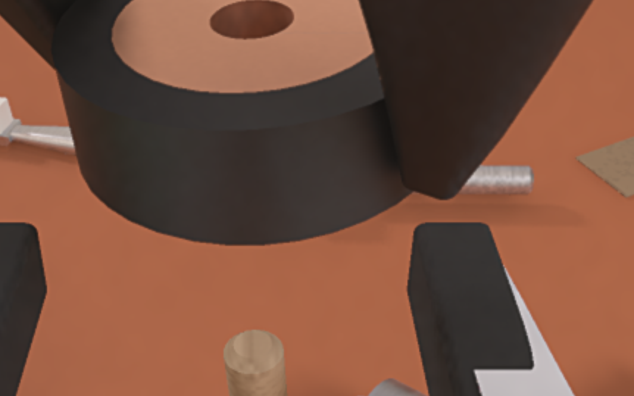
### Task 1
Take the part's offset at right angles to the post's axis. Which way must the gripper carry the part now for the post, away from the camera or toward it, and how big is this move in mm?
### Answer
Away from the camera, 2.0 mm.
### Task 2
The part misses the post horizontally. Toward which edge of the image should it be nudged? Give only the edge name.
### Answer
left
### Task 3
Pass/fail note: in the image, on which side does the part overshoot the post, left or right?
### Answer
Right
